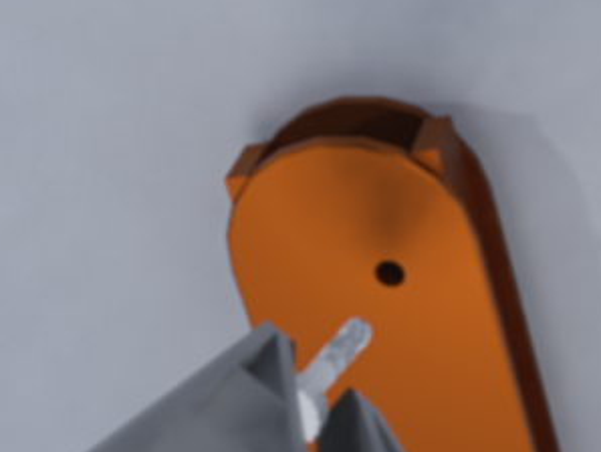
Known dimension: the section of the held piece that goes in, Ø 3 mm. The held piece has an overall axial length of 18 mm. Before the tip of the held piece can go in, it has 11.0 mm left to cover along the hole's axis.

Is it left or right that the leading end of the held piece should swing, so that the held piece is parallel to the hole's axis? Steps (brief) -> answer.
Leading end at [359, 329]
10 mm back along its center line: [319, 375]
If it were straight, that would be at [337, 383]
The difference has a component of 19.8 px left
At about 9.83 px/mm, that's 19.8 / 9.83 = 2.0 mm
Its tail end leans asin(2.0 / 10) = 12° that way, so its leading end points right
So: Left
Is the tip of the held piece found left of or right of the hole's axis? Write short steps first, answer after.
Leading end at [359, 329], hole at [389, 273]
Gap along the axis ≈ 11.0 mm
Pushed straight in, it lands at [381, 276]
Its miss has a component of 7.3 px left
Scale that way ≈ 8.87 px/mm
Offset = 7.3 / 8.87 = 0.8 mm
So: Left
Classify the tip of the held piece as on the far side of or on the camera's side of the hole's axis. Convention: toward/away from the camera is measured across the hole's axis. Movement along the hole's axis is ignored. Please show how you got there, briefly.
Leading end at [359, 329], hole at [389, 273]
Gap along the axis ≈ 11.0 mm
Pushed straight in, it lands at [381, 276]
Its miss has a component of 5.8 px away from the camera
Scale that way ≈ 7.37 px/mm
Offset = 5.8 / 7.37 = 0.8 mm
So: Far side
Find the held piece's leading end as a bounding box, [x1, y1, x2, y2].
[346, 317, 372, 342]
